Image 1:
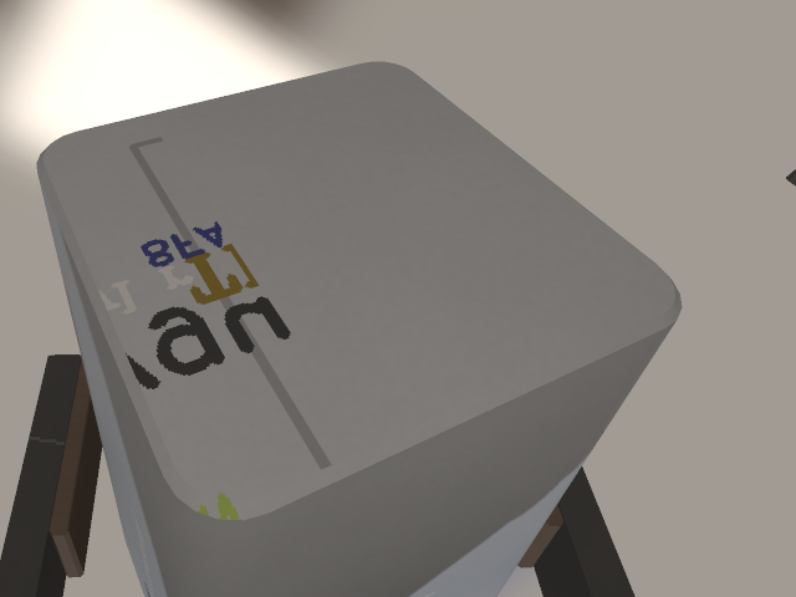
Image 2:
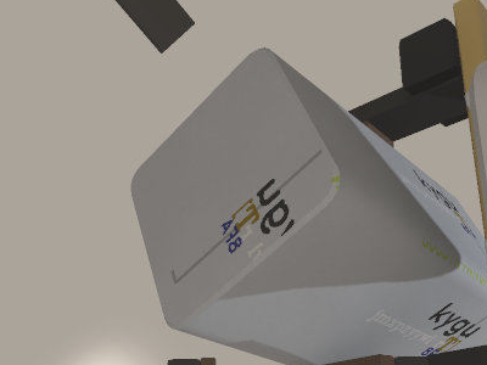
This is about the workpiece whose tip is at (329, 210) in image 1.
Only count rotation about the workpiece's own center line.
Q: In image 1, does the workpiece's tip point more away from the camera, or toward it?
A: toward

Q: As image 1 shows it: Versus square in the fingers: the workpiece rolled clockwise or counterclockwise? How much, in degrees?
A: counterclockwise, 24.2 degrees
